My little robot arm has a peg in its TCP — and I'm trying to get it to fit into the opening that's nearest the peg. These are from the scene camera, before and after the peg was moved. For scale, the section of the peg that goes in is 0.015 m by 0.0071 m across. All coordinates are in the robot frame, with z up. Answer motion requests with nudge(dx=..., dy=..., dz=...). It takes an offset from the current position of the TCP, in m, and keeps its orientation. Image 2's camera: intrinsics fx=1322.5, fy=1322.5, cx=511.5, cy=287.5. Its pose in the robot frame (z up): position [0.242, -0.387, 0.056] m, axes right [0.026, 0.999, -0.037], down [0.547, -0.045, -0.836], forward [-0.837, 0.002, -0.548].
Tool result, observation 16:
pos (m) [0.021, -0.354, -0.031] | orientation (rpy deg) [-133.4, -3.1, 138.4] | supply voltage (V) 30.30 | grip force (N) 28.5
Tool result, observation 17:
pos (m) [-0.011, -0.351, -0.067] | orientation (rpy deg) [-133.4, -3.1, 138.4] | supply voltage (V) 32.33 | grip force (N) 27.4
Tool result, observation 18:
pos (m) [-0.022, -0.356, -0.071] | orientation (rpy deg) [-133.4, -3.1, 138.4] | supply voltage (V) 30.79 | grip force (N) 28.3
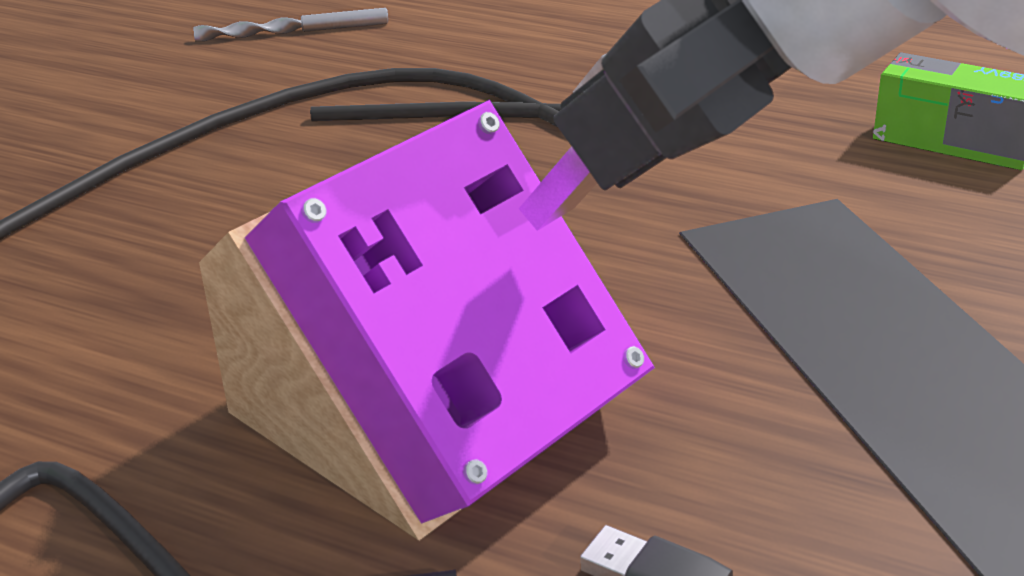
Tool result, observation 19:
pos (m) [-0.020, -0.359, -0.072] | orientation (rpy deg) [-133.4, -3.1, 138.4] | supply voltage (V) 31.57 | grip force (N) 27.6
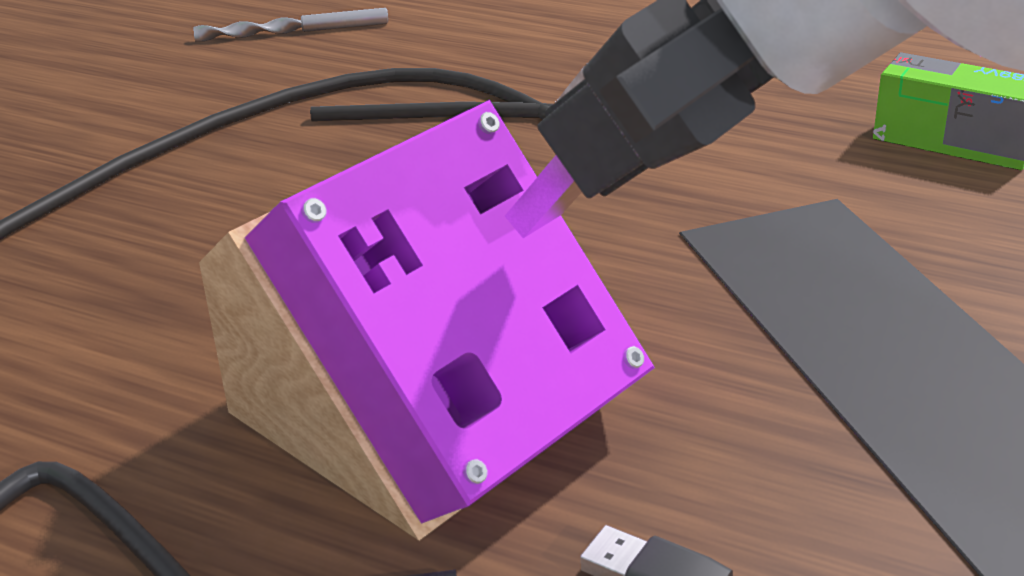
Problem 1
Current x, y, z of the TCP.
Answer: [-0.020, -0.359, -0.072]
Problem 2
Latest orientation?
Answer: [-133.4, -3.1, 138.4]
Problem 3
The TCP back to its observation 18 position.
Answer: nudge(dx=-0.002, dy=0.003, dz=0.001)
